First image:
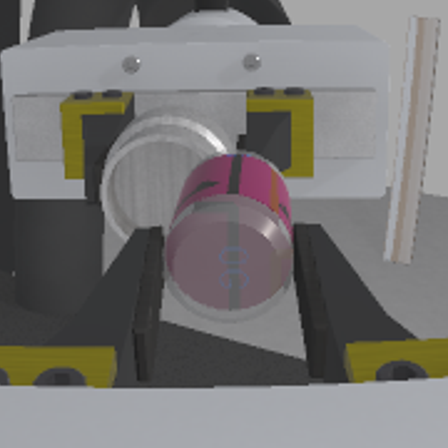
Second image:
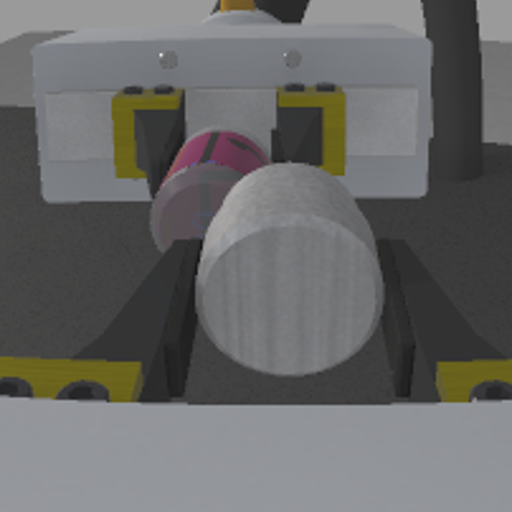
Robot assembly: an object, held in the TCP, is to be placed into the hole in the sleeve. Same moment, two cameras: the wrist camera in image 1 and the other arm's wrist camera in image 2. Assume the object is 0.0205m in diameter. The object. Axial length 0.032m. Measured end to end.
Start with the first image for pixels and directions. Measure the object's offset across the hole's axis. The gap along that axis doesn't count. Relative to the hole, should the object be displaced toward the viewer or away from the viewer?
Away from the viewer

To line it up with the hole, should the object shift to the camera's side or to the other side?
the other side

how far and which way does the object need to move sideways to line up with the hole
13.7 mm left

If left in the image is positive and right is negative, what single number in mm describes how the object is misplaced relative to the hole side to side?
-13.7 mm

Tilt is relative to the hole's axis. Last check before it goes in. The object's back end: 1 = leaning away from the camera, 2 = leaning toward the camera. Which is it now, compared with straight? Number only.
1
